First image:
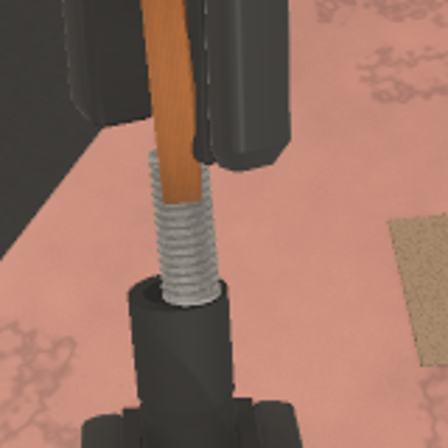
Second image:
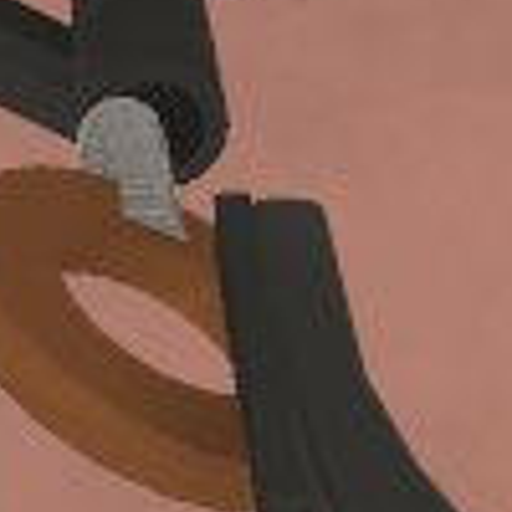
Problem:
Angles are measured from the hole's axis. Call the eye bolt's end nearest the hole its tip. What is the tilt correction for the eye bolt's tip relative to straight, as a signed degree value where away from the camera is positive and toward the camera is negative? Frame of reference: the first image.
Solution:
+2°

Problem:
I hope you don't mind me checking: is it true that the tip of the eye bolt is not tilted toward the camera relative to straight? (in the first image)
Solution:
No

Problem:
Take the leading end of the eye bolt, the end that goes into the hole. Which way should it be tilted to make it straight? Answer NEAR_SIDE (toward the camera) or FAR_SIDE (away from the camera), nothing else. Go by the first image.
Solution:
FAR_SIDE

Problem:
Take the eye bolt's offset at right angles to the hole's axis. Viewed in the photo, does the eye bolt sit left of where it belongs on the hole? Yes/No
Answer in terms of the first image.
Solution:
No

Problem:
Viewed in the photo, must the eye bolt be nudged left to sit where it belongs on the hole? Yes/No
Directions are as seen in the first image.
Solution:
Yes

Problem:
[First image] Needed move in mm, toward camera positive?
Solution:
-2 mm

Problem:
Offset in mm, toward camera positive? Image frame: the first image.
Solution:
2 mm
